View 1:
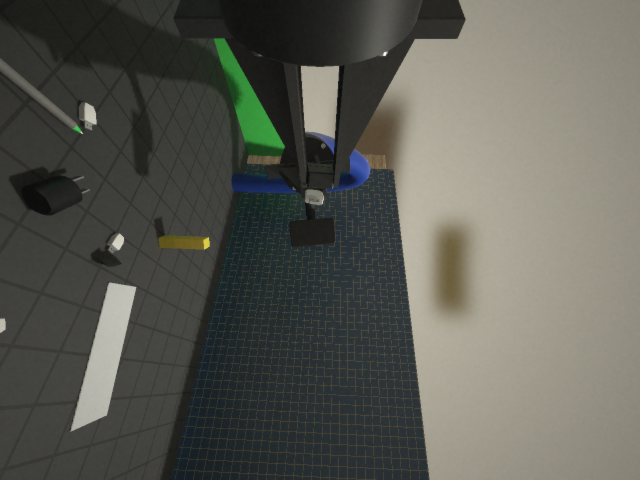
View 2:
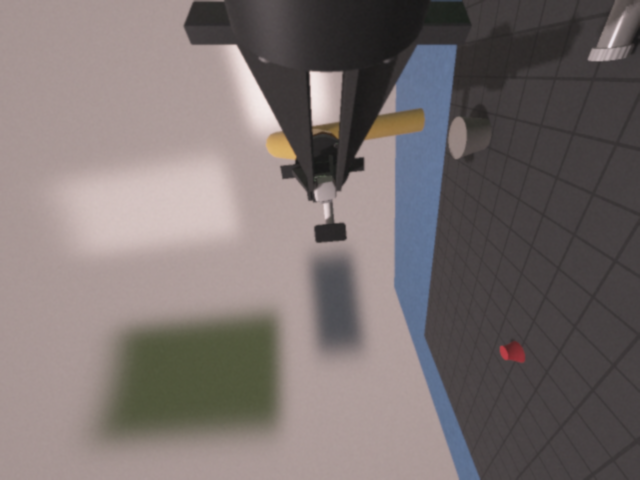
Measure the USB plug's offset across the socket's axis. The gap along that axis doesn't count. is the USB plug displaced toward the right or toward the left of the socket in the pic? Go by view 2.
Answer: toward the right
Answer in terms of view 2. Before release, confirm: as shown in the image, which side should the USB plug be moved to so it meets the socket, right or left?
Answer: Left
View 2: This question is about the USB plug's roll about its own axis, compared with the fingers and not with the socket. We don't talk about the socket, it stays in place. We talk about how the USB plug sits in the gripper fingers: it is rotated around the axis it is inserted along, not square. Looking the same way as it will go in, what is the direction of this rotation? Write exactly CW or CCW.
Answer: CCW
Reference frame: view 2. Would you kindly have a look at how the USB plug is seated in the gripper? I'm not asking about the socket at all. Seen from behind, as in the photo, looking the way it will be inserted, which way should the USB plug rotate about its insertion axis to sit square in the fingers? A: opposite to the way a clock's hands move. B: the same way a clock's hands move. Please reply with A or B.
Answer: B
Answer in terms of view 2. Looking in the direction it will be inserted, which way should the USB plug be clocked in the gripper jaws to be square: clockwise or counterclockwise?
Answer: Clockwise
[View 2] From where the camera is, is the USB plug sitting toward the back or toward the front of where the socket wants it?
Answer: front
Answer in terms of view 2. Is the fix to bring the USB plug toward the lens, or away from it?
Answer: Away from the lens, 24 mm.
